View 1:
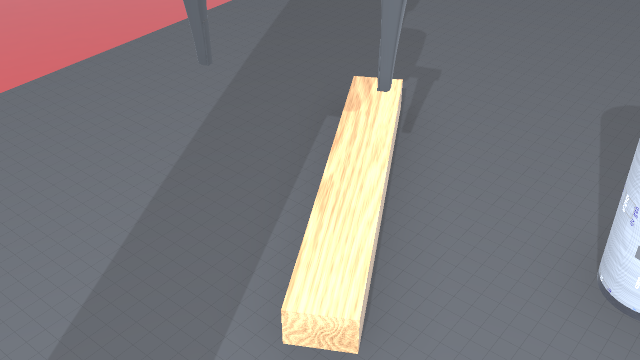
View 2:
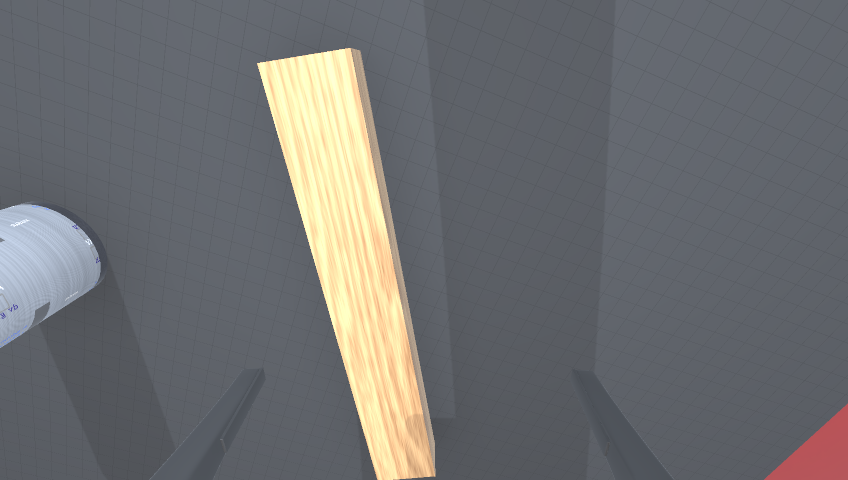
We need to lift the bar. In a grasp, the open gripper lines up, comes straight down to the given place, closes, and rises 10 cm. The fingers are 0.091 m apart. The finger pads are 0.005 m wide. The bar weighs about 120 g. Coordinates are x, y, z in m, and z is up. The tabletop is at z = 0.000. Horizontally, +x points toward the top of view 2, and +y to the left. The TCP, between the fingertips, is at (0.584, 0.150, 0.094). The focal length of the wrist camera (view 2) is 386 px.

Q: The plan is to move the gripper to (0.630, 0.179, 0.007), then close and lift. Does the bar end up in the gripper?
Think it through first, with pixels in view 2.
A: Open fingertips: (259, 158) and (458, 157)
Their height above the table: 0.007 m
Way in: clear.
The fingers overlap it by 0.016 m from their tips.
Width at the pads: 0.036 m
Once gripped, the pads press on it about 5° from head-on.
Weight: about 120 g
Center of mass: (370, 306), 0.078 m horizontally from the middle of where it's gripped
The pads can hold that.
Answer: Yes.

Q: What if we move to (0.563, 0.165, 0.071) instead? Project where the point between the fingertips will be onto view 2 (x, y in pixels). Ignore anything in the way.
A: (379, 372)

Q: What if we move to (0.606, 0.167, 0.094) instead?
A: (352, 310)
